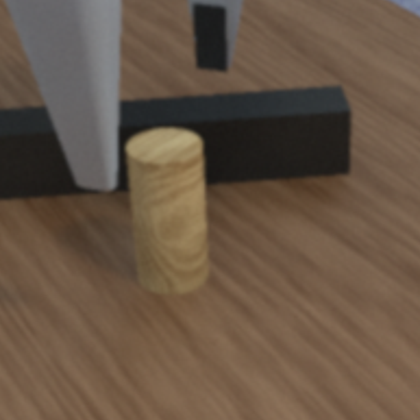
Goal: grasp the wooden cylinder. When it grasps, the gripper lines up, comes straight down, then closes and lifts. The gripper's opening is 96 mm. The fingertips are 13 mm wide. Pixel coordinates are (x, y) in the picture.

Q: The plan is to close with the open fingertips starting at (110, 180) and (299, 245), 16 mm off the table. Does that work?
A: No
